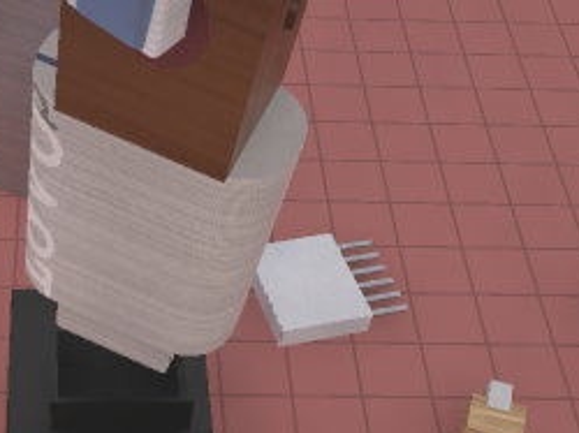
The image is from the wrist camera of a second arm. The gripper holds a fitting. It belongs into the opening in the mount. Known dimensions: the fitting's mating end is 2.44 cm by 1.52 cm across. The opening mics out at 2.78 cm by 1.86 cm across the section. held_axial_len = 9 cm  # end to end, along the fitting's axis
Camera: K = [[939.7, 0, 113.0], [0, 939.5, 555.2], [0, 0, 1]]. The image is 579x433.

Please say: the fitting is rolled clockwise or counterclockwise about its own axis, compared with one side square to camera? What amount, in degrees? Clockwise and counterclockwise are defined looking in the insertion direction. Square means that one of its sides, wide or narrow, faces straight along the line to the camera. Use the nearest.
clockwise, 15.1°
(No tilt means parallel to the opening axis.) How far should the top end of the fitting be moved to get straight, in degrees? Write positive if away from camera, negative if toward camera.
+4.7°
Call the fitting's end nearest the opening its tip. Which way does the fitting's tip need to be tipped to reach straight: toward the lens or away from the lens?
Toward the lens, by 4.7°.
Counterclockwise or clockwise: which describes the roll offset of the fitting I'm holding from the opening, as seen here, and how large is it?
Clockwise, 25.8°.
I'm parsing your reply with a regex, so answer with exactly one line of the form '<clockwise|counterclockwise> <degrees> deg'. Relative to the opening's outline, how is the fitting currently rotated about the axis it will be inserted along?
clockwise 25.8 deg
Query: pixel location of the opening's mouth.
(120, 363)
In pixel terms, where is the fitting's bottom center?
(125, 324)
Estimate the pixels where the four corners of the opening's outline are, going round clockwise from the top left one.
(56, 330), (182, 330), (187, 396), (56, 397)
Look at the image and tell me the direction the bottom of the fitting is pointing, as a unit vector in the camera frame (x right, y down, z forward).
[-0.12, 0.41, 0.91]
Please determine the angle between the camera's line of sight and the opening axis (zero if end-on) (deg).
40.7°
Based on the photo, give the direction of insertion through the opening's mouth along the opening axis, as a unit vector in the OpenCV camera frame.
[-0.03, 0.49, 0.87]
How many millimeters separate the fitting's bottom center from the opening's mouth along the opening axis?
11.3 mm
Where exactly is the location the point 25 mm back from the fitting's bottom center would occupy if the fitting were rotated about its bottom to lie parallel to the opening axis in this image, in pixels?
(130, 229)
